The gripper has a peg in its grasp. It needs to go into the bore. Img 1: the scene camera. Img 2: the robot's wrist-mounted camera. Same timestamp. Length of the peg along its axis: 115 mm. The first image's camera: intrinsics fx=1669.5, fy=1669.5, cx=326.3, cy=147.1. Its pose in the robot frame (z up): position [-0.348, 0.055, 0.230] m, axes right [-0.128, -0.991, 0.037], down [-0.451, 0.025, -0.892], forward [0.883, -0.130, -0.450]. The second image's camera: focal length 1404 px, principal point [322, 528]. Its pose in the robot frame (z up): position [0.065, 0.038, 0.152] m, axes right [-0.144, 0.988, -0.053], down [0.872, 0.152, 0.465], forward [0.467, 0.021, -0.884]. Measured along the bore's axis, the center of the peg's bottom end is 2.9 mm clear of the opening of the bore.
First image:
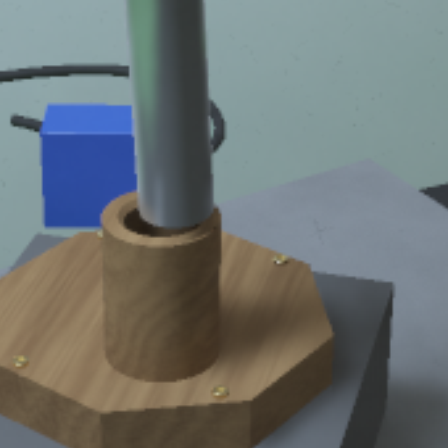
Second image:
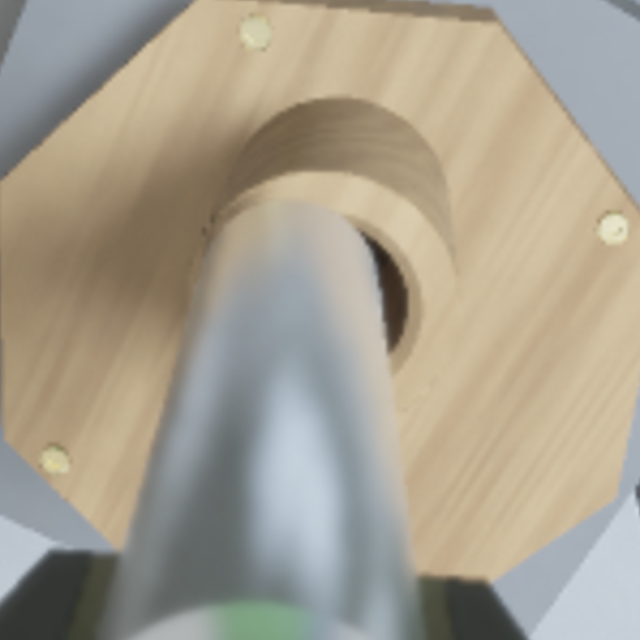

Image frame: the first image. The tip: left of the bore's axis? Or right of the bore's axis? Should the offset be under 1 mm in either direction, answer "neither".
Right
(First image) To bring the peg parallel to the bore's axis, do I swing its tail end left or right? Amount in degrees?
Right, 3 deg
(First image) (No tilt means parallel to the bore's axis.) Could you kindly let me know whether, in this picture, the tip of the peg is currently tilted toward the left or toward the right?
The tip is tilted toward the right.
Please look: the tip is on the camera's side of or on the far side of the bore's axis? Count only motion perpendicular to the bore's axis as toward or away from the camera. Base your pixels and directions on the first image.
Camera's side
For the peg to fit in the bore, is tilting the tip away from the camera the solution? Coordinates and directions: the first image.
No
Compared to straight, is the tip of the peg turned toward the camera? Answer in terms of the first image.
No
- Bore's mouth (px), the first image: [161, 215]
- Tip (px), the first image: [177, 213]
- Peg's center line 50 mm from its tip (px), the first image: [169, 75]
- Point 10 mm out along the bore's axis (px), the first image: [161, 188]
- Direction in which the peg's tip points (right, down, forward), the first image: [0.01, 0.87, 0.49]
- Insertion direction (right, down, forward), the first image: [-0.04, 0.89, 0.45]
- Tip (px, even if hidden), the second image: [289, 284]
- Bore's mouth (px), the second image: [321, 310]
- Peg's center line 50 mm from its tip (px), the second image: [280, 415]
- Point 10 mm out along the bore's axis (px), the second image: [317, 334]
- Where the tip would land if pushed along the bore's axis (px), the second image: [291, 278]
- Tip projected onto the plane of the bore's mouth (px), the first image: [177, 220]
